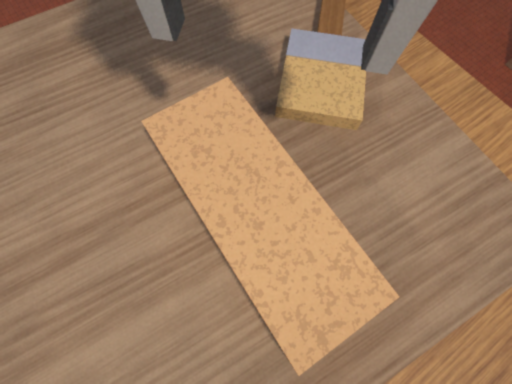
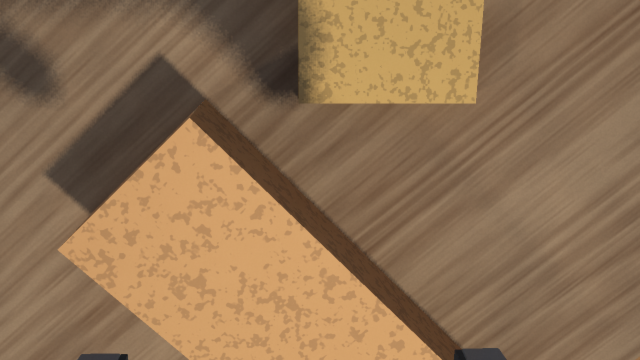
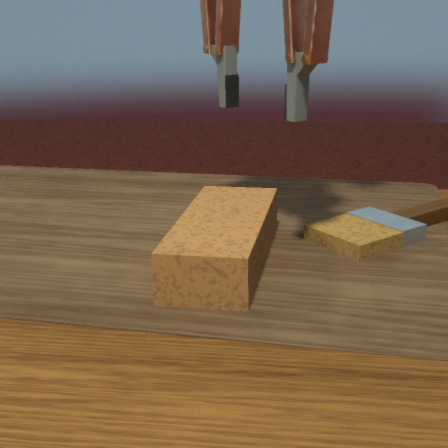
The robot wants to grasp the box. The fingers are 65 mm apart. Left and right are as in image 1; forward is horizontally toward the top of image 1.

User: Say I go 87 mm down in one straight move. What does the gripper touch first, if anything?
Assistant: The box
